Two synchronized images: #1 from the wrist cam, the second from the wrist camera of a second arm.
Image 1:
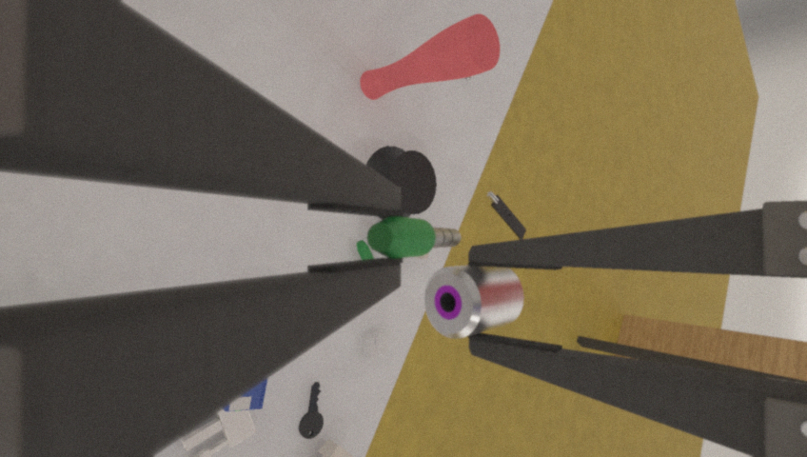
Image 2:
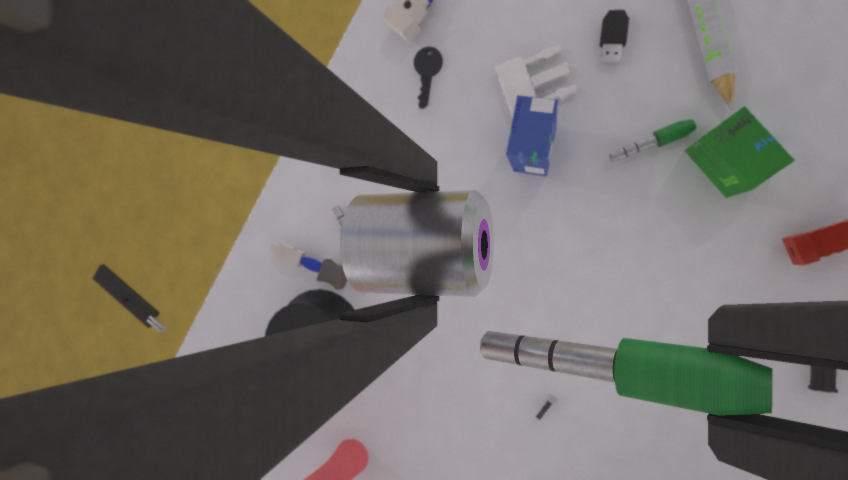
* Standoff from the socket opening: 0.8 mm
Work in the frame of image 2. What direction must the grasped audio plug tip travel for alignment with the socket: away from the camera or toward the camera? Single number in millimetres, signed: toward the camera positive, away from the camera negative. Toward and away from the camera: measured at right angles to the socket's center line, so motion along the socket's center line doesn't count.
-0.3
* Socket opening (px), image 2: [484, 244]
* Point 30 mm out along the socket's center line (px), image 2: [622, 245]
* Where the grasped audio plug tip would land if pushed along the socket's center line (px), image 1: [454, 237]
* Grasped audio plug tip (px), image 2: [484, 344]
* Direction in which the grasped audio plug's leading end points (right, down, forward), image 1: [0.42, 0.02, 0.91]
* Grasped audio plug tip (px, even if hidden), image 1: [453, 237]
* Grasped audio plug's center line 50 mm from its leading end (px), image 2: [752, 387]
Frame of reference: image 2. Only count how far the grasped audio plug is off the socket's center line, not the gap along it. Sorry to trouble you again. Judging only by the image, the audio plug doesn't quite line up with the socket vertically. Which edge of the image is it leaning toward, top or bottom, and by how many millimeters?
Bottom, 22.8 mm
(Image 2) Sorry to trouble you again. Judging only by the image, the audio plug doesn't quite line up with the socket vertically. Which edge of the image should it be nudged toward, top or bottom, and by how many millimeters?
Top, 22.8 mm
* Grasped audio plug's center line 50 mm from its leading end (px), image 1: [384, 237]
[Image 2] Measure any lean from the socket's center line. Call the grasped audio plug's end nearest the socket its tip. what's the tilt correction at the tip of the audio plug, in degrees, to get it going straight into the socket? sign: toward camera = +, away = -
+18°
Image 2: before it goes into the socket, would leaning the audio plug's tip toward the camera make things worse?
no
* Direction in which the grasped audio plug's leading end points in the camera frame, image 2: [-0.79, 0.00, 0.61]
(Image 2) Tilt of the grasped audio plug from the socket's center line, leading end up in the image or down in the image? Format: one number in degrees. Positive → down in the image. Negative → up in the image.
-2
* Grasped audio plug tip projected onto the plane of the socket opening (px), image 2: [481, 344]
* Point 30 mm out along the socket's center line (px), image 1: [386, 313]
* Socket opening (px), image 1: [447, 302]
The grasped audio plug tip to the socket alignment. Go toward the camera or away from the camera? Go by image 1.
Away
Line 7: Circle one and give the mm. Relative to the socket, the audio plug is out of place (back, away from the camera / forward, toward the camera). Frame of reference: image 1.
Forward, toward the camera, 5.7 mm
